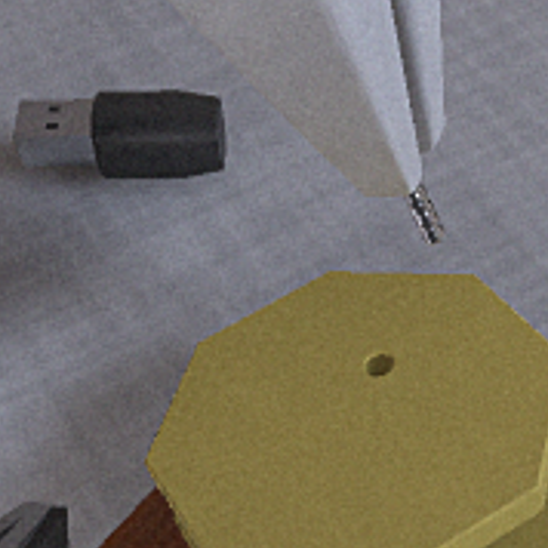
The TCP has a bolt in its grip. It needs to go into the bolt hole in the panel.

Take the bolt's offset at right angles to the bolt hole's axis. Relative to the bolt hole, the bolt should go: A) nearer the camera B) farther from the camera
A
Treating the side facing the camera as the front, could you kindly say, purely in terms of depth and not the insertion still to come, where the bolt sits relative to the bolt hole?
Behind it
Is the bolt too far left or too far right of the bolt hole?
right
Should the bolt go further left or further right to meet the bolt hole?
left
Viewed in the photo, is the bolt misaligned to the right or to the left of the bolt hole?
Right
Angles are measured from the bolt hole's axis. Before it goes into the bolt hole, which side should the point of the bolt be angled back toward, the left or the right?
It should be angled back toward the left.
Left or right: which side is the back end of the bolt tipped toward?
Left
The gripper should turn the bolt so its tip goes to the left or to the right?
So the tip goes to the left.
